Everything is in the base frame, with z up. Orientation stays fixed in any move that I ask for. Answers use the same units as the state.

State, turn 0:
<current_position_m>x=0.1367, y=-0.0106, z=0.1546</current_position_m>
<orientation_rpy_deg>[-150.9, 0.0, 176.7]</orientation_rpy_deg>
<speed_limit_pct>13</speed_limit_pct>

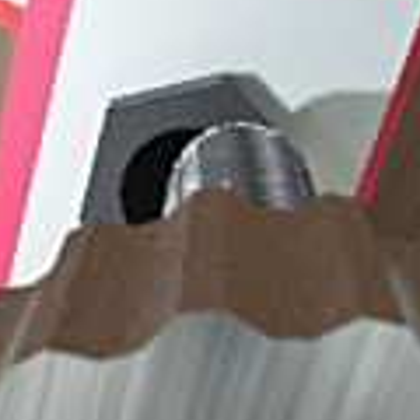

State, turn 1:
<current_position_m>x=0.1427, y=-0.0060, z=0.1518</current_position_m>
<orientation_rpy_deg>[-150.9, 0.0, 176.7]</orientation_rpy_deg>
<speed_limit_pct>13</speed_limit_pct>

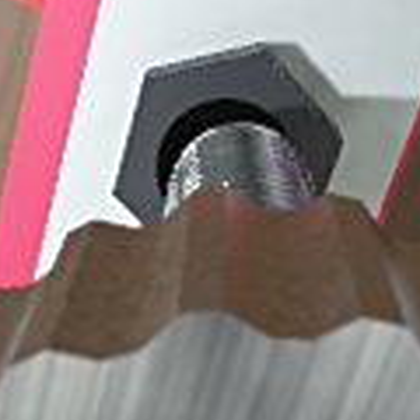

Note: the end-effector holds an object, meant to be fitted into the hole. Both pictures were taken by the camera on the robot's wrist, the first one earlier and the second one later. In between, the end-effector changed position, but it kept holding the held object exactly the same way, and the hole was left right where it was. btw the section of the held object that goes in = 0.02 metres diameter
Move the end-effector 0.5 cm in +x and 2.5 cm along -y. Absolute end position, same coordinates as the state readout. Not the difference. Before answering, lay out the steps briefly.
Now at x=0.1427, y=-0.0060, z=0.1518
Move by x=0.0050, y=-0.0250, z=0.0000
x: 0.1427 + 0.0050 = 0.1477
y: -0.0060 - 0.0250 = -0.0310
z: 0.1518 + 0.0000 = 0.1518
Answer: x=0.1477, y=-0.0310, z=0.1518

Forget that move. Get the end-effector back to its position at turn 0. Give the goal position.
x=0.1367, y=-0.0106, z=0.1546
